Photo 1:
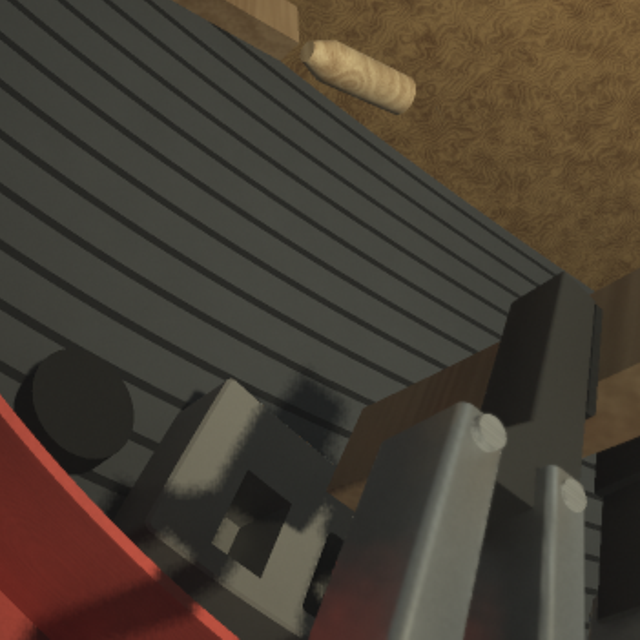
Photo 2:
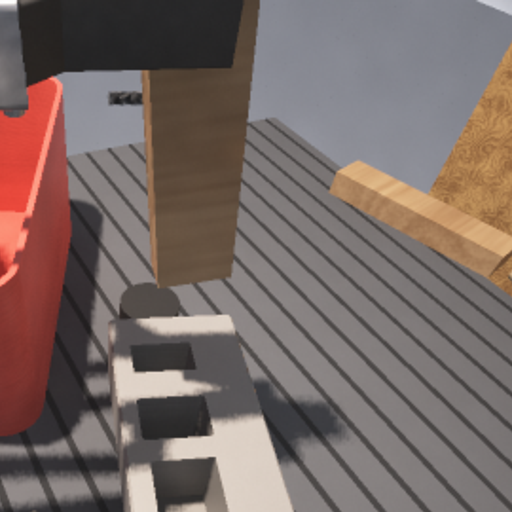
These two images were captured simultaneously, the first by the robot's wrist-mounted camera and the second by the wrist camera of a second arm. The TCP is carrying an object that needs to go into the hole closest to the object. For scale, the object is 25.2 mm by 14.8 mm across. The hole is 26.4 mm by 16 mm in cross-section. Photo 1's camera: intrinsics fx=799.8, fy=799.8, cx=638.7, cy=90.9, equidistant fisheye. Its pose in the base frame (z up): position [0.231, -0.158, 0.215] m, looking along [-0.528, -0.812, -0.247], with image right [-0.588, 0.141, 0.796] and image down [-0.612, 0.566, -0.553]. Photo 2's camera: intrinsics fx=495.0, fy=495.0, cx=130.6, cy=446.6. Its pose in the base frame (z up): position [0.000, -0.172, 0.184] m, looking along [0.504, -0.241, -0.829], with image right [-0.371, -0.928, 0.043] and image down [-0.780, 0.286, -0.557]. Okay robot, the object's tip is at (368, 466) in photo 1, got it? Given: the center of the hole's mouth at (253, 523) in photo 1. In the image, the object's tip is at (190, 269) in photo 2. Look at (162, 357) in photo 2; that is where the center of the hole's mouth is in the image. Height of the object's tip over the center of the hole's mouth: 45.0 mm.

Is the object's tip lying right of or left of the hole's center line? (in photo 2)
Right
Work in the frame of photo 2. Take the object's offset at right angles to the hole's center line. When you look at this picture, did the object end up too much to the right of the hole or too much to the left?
right
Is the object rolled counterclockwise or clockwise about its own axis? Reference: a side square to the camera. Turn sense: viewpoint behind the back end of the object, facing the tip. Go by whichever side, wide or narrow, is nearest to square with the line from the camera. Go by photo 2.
Counterclockwise
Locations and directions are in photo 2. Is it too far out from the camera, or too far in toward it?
Too far in toward the camera, 1 mm.
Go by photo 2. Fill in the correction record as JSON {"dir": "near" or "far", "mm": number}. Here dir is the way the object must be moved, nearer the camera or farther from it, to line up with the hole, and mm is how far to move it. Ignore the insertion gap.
{"dir": "far", "mm": 1}
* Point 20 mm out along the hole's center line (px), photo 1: (294, 504)
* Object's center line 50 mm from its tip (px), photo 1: (517, 405)
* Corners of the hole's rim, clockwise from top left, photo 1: (247, 469), (292, 504), (260, 578), (211, 543)
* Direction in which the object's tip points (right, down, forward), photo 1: [-0.78, 0.52, 0.36]
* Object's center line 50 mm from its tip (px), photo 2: (194, 108)
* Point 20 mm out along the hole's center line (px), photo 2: (167, 320)
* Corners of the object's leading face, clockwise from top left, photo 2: (151, 262), (221, 251), (231, 277), (158, 288)
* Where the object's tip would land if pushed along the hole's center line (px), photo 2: (175, 360)
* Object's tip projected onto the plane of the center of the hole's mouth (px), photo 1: (266, 514)
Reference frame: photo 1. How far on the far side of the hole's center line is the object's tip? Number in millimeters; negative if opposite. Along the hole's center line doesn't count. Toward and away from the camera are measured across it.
6
